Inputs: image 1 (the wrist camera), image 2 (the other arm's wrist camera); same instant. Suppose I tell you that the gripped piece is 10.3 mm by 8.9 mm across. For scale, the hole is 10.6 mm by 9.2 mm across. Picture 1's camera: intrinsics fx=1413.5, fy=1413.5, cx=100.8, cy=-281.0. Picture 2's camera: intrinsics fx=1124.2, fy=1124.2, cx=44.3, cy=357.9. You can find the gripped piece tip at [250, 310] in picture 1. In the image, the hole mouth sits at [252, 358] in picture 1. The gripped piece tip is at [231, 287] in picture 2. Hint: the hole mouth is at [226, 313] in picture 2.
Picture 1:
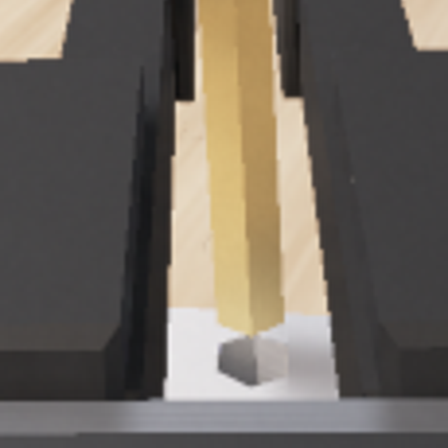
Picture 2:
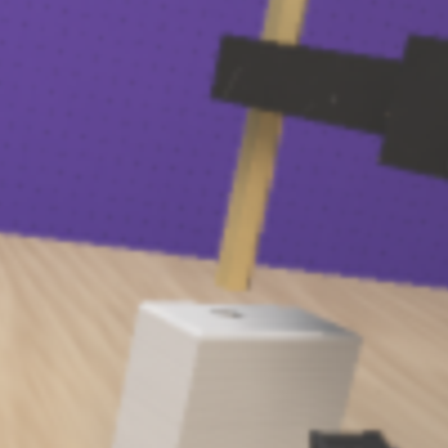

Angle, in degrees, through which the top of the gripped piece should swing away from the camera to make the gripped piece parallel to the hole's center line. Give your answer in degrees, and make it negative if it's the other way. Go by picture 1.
-1
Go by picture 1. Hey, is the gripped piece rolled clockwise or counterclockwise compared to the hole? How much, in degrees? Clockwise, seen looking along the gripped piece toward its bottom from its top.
counterclockwise, 6°
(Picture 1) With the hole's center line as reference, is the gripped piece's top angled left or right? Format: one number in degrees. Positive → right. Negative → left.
0
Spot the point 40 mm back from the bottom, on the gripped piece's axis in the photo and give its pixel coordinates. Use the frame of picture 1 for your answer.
[236, 39]
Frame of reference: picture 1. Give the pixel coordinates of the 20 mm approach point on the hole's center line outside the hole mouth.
[246, 230]
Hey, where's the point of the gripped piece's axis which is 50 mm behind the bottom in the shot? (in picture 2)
[267, 107]
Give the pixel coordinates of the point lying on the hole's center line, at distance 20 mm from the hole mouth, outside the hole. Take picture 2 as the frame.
[241, 244]
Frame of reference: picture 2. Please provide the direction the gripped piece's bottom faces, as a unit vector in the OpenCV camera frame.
[-0.15, 0.95, 0.28]
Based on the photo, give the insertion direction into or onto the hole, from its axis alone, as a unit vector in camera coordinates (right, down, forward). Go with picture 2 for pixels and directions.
[-0.16, 0.95, 0.28]
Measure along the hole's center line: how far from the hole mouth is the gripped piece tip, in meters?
0.0075 m
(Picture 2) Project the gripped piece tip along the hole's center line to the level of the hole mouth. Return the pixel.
[226, 313]
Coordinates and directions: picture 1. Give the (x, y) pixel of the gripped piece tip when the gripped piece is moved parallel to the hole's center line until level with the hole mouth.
[252, 358]
